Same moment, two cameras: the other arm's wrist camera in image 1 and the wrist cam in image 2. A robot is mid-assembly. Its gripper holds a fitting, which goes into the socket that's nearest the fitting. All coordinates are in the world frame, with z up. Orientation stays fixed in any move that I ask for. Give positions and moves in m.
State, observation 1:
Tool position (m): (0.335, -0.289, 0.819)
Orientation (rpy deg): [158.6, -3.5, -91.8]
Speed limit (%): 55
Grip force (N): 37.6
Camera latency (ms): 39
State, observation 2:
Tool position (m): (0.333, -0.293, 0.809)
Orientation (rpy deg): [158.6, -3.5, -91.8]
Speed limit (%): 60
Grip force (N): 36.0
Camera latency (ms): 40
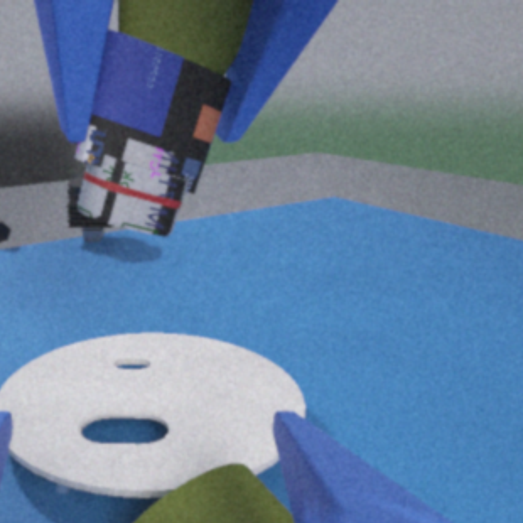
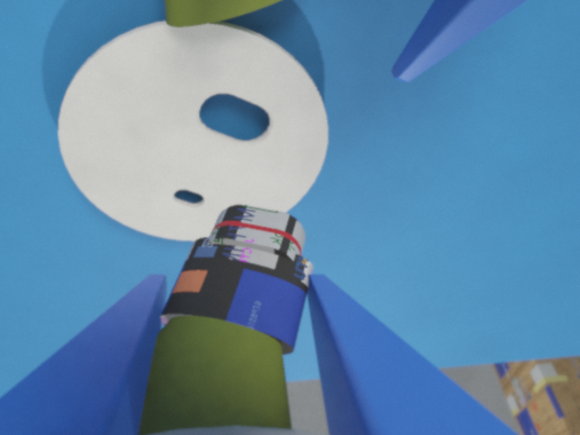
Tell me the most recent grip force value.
36.0 N
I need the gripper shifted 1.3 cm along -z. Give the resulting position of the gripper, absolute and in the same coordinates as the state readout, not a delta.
(0.333, -0.293, 0.796)
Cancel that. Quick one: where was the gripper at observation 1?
(0.335, -0.289, 0.819)
